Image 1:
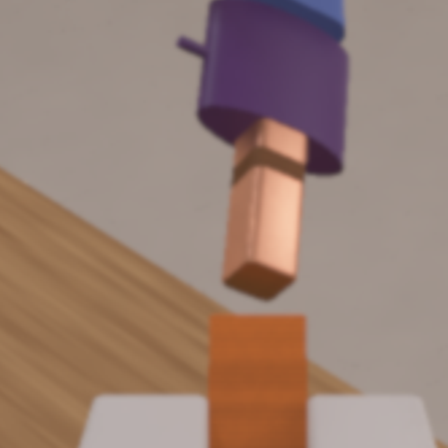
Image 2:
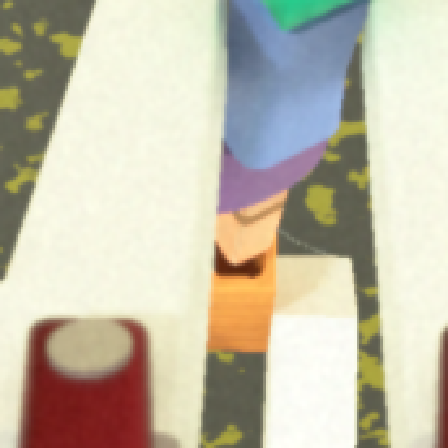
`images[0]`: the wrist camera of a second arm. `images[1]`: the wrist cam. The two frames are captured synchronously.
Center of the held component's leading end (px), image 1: [258, 281]
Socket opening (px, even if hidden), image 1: [257, 334]
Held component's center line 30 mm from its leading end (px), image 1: [280, 28]
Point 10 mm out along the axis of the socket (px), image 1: [257, 238]
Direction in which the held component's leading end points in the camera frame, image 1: [-0.07, 0.87, -0.49]
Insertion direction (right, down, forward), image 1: [0.00, 0.89, -0.45]
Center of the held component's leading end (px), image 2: [241, 235]
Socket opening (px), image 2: [239, 252]
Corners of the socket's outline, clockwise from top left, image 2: [213, 227], [265, 228], [264, 278], [212, 277]
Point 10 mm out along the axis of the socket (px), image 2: [241, 220]
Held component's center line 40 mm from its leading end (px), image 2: [285, 55]
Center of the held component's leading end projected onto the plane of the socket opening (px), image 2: [239, 252]
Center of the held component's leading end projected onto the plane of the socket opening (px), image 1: [258, 334]

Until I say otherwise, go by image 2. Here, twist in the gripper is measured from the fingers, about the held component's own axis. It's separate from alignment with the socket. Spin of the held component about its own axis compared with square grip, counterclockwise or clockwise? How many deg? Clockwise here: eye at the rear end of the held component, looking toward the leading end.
Counterclockwise, 31.6°

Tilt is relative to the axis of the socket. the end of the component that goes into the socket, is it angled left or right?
left

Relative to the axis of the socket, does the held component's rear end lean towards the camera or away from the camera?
Away

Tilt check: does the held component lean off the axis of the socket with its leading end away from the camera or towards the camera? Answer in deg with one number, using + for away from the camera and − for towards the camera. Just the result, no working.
-3.4

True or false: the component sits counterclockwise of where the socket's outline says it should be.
True.

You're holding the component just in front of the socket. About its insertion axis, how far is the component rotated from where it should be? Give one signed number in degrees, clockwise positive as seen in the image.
-31.3°
